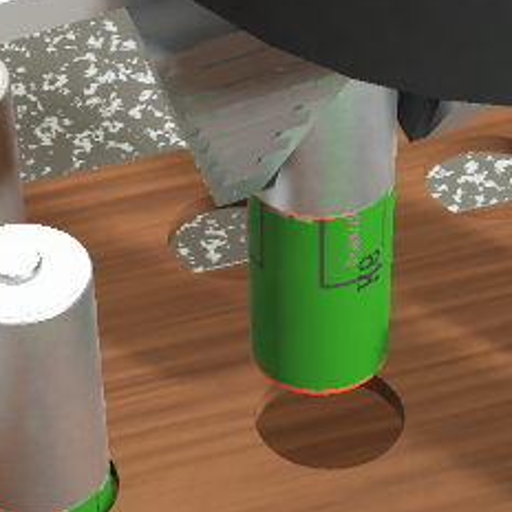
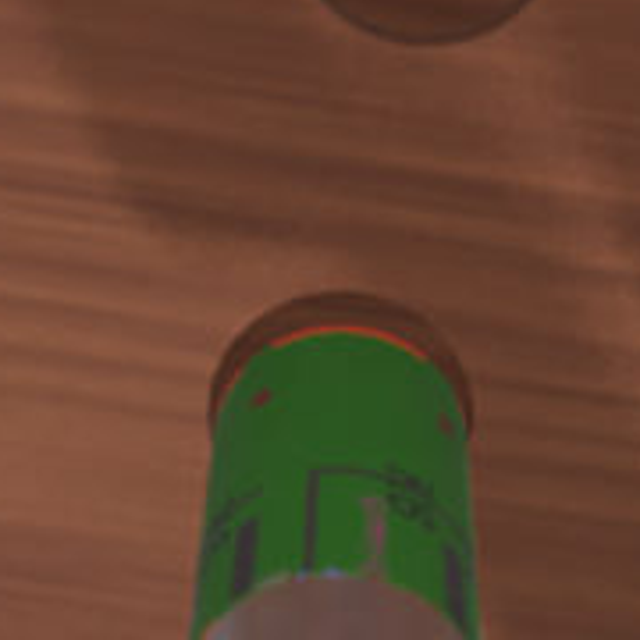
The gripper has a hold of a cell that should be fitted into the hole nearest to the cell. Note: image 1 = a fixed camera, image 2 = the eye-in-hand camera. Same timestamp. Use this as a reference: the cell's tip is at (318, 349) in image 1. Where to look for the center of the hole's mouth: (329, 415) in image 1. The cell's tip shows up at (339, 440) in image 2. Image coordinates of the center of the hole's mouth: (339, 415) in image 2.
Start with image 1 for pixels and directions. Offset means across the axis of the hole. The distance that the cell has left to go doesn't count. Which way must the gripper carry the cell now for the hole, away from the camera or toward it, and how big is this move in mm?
Toward the camera, 2.4 mm.

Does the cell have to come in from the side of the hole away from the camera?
Yes
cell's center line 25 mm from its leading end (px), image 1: (320, 159)
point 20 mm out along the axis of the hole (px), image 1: (331, 273)
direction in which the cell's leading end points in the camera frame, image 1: [0.03, 0.69, 0.72]
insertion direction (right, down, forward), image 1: [0.03, 0.69, 0.72]
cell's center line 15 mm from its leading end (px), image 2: (336, 600)
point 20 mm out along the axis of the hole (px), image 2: (334, 619)
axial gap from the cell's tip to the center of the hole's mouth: 7.4 mm
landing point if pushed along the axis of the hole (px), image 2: (341, 373)
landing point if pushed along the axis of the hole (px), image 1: (318, 400)

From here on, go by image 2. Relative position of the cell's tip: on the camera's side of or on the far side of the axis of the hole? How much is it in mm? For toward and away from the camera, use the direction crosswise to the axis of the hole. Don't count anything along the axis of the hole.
camera's side, 2.7 mm
